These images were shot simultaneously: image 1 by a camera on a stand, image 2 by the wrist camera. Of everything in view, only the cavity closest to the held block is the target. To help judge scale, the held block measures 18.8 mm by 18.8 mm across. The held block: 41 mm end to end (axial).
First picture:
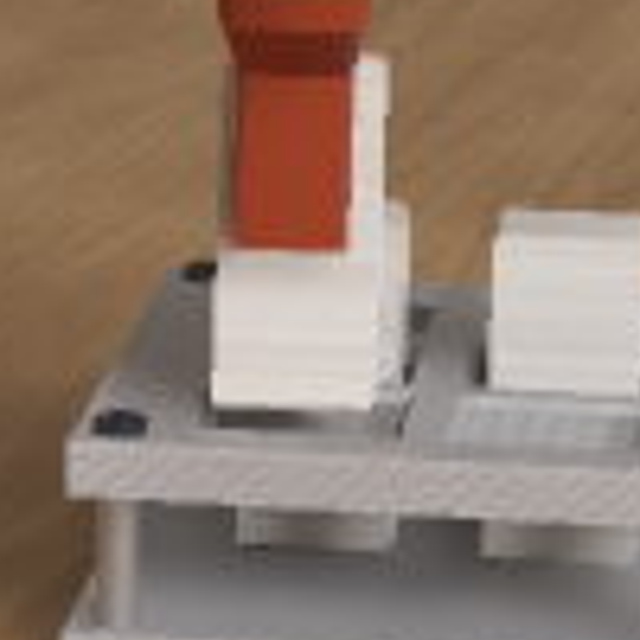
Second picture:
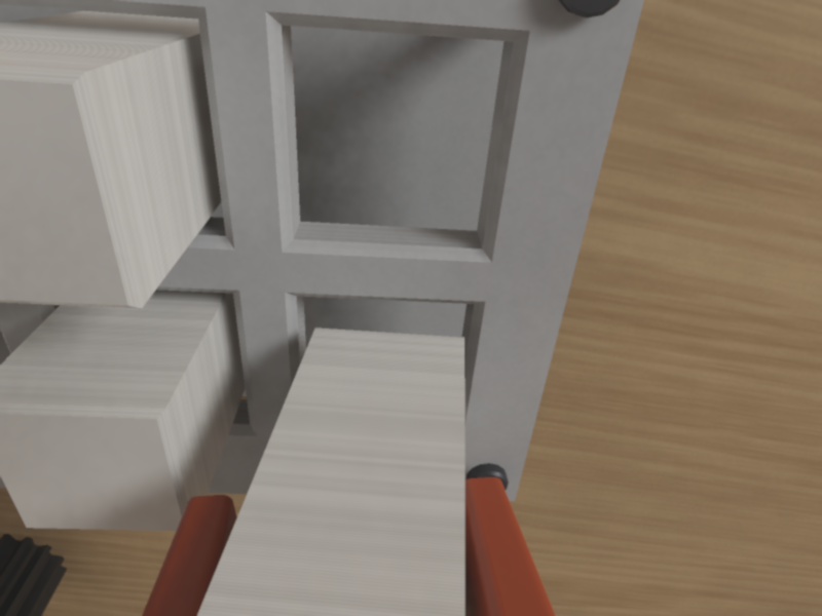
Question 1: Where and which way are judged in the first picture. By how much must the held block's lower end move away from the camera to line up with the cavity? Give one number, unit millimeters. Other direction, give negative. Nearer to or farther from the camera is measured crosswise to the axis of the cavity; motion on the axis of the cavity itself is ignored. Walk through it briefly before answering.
The first picture: leading end at [294, 402], cavity at [303, 409]
The second picture: leading end at [390, 386], cavity at [382, 375]
Let g be the gap along the axis, d the offset away from the first picture's camera, and s the offset to the right in the first picture
s ≈ -1.1 mm
In the first picture it looks 0.8 mm out along the axis: 0.98 g + 0.22 d = 0.8
In the second picture it looks 1.1 mm across the axis (right is positive): -1.0 d - 0.07 s = 1.1
Solving: g = 1.0 mm, d = -1.0 mm
Answer: +1.0
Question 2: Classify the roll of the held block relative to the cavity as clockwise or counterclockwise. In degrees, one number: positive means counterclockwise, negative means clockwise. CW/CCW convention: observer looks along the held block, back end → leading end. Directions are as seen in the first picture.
+3
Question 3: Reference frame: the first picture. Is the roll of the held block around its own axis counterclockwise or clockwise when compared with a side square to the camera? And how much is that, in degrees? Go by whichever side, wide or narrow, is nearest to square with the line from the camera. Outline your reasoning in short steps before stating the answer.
Across its leading end, its midline runs from [221, 399] to [367, 405]
Square to the camera, that would run from [221, 399] to [367, 404]
So it's rolled about 2° clockwise
Answer: 2 degrees clockwise
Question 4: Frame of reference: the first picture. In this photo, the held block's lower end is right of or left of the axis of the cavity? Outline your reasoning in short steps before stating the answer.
Leading end at [294, 402], cavity at [303, 409]
Gap along the axis ≈ 1.1 mm
Pushed straight in, it lands at [294, 411]
Its miss has a component of 9.3 px left
Scale that way ≈ 8.38 px/mm
Offset = 9.3 / 8.38 = 1.1 mm
Answer: left
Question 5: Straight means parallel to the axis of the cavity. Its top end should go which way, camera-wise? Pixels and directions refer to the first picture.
Toward the camera.
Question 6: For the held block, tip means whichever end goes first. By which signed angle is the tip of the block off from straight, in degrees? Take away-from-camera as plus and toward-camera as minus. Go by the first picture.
-6°
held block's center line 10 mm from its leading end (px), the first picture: [297, 318]
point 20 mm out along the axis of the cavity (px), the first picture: [309, 245]
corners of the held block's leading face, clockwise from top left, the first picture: [225, 391], [369, 397], [365, 413], [217, 407]
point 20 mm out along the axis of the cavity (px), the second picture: [377, 496]
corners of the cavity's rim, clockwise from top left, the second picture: [294, 300], [475, 308], [455, 436], [302, 432]
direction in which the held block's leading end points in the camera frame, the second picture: [0.08, -0.54, 0.84]
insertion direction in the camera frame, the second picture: [-0.02, -0.53, 0.84]
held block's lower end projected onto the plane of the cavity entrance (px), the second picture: [390, 381]
